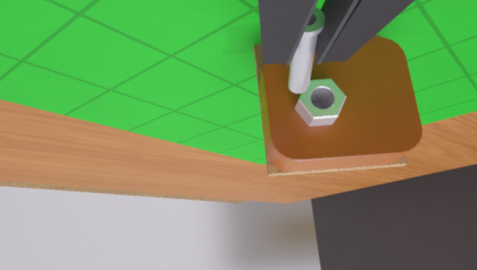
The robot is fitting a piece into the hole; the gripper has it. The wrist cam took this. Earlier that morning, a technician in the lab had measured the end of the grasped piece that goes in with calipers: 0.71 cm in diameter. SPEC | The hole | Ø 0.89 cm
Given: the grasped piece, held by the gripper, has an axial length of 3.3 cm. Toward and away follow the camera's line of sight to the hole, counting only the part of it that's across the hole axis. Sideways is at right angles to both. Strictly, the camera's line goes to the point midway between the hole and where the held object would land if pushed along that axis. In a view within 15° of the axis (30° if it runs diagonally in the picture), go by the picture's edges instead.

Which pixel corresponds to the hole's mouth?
[322, 97]
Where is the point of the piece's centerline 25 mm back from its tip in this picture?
[304, 37]
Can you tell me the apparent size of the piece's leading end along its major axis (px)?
21 px
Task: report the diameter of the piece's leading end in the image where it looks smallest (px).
17 px
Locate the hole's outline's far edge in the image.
[327, 88]
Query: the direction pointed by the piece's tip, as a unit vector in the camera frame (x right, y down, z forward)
[0.12, 0.42, 0.90]
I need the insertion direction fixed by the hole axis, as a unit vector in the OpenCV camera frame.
[0.04, 0.28, 0.96]
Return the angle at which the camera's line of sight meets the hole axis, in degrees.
27 degrees
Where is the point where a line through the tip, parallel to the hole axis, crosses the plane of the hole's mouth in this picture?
[293, 96]
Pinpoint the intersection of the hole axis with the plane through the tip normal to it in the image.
[329, 86]
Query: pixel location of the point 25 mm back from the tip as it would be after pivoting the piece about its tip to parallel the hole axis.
[313, 48]
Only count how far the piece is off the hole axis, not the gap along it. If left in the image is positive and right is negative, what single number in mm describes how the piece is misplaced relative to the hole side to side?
+9.7 mm
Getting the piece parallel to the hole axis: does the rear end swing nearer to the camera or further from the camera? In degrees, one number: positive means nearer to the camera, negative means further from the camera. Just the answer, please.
+6
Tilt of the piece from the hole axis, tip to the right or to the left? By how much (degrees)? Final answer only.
right, 8 degrees
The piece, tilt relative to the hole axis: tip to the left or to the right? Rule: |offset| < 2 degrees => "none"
right
